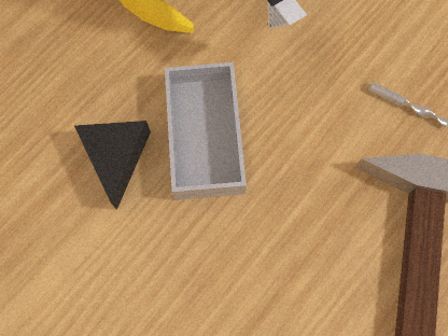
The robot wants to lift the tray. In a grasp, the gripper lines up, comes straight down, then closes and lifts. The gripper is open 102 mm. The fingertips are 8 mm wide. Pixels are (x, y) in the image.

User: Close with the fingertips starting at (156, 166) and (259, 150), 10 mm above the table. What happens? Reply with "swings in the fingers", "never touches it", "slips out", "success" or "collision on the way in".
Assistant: success
